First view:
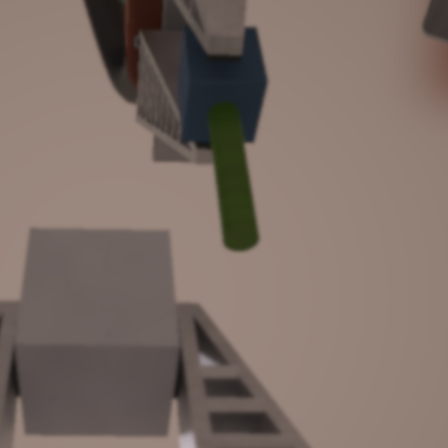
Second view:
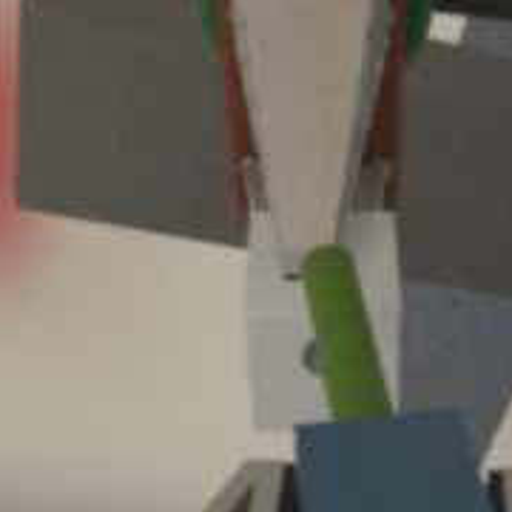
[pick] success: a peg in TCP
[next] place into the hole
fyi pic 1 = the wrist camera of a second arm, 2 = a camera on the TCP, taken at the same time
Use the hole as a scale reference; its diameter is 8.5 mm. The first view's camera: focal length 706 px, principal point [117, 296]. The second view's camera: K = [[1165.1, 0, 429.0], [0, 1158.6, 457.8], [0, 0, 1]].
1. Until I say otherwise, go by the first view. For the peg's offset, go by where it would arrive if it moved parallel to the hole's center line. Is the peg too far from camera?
Yes
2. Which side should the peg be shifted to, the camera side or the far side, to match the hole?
The camera side, 4 mm.
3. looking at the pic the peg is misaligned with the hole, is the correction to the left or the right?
to the left
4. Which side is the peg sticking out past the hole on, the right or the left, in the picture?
right
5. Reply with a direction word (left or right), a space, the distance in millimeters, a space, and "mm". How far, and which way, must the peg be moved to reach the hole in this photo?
left 23 mm
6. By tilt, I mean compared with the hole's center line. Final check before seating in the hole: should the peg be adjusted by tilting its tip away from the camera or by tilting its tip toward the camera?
It should be adjusted by tilting its tip 8° toward the camera.
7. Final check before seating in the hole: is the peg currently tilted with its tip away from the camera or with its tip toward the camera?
It is tilted with its tip 8° away from the camera.
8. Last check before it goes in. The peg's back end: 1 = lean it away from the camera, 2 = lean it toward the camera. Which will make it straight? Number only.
1
